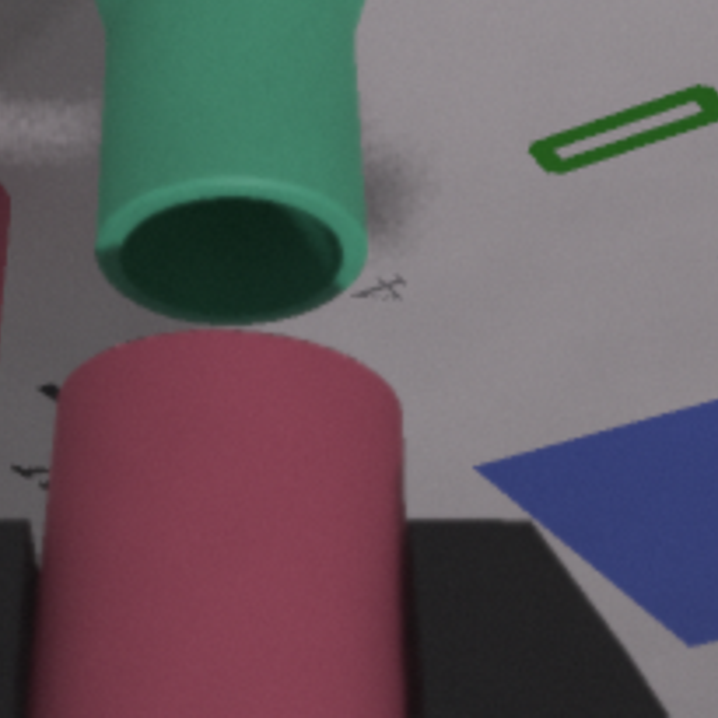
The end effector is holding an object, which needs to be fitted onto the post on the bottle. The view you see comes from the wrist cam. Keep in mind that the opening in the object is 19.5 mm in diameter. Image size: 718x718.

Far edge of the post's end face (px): x=231, y=328
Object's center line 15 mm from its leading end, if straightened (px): x=230, y=647
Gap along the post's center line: 11 mm
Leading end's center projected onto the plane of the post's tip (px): x=229, y=260
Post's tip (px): x=231, y=258
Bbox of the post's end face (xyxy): [95, 182, 367, 328]
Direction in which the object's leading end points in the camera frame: [0.04, -0.75, 0.66]
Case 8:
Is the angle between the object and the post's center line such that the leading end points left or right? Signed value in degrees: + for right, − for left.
2.3
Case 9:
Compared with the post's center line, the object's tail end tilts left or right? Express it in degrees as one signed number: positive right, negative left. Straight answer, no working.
-2.3
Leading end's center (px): x=229, y=410
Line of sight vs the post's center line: 58.3°
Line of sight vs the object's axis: 64.3°
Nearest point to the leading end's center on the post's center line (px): x=232, y=409
